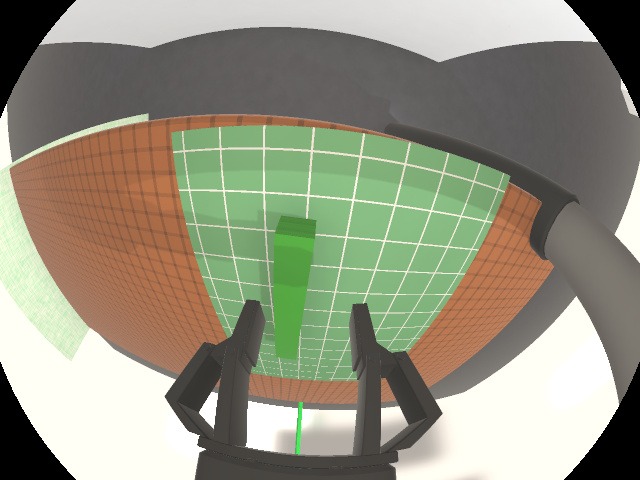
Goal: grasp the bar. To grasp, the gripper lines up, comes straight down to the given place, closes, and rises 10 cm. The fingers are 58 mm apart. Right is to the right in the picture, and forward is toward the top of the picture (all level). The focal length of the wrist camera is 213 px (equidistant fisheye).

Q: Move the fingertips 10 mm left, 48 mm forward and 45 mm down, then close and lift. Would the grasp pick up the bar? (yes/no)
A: yes

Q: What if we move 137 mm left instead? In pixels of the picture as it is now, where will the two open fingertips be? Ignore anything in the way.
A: [129, 290] and [171, 299]

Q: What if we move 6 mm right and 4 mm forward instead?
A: [270, 308] and [360, 310]

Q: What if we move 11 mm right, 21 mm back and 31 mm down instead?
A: [288, 298] and [358, 299]

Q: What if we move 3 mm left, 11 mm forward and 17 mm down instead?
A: [260, 281] and [345, 284]

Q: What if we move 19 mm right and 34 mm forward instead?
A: [284, 275] and [390, 276]

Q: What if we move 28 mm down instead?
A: [270, 282] and [347, 284]

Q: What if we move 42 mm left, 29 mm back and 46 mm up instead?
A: [204, 377] and [283, 391]

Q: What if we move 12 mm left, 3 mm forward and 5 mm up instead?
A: [243, 313] and [332, 318]
